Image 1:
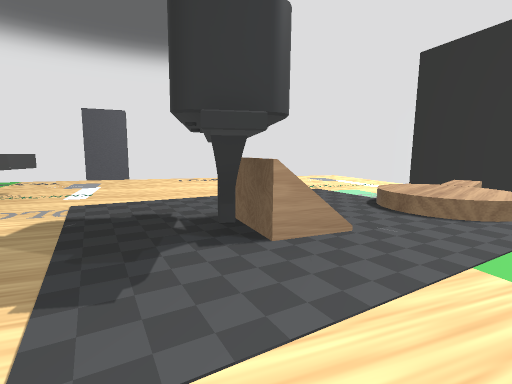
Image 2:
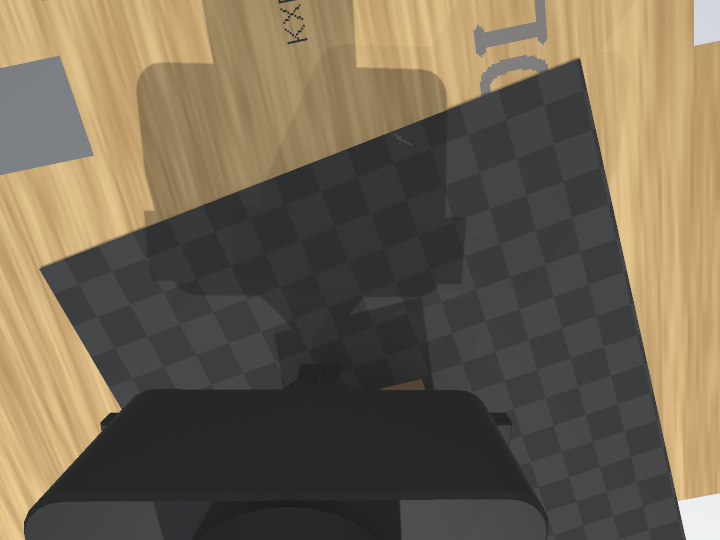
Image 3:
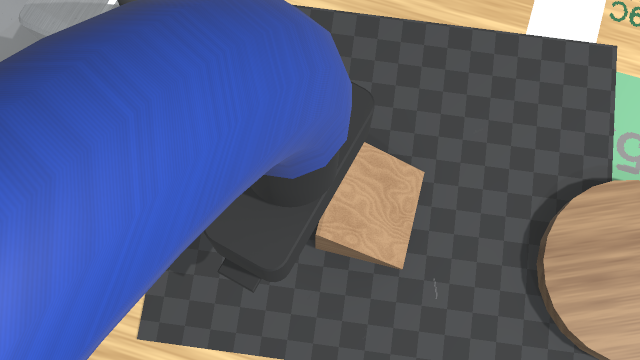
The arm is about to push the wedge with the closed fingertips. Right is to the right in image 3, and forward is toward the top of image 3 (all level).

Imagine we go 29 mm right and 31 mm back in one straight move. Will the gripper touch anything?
Yes
